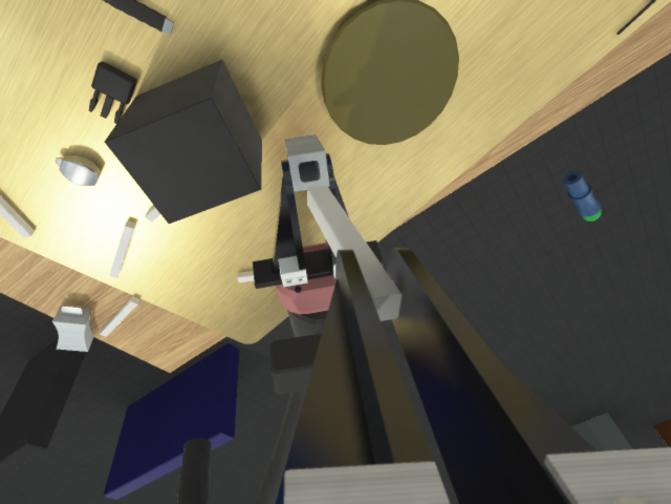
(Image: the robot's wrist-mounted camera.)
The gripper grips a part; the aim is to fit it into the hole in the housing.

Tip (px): (317,196)
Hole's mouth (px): (309,171)
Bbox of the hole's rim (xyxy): [297, 159, 321, 183]
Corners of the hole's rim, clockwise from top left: (297,163), (318,159), (321,179), (300,183)
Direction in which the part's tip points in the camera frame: [-0.27, -0.53, 0.80]
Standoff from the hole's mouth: 29.5 mm
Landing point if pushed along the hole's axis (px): (310,176)
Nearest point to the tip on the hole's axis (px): (316,190)
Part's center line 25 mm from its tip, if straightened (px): (325,218)
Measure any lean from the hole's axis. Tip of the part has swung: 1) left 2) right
1
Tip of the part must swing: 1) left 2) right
2
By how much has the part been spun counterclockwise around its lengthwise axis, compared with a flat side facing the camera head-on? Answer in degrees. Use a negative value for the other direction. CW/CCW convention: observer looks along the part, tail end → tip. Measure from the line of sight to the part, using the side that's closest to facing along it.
-30.0
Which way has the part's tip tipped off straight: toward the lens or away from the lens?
Toward the lens, by 8.6°.
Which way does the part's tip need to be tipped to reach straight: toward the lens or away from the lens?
Away from the lens, by 8.6°.
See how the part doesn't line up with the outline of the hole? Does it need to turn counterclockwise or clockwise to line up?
counterclockwise
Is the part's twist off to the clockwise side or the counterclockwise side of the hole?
clockwise
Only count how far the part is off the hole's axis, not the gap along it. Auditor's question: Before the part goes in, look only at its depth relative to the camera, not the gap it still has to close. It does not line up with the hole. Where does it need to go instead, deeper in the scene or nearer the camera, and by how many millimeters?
Nearer the camera, 2.6 mm
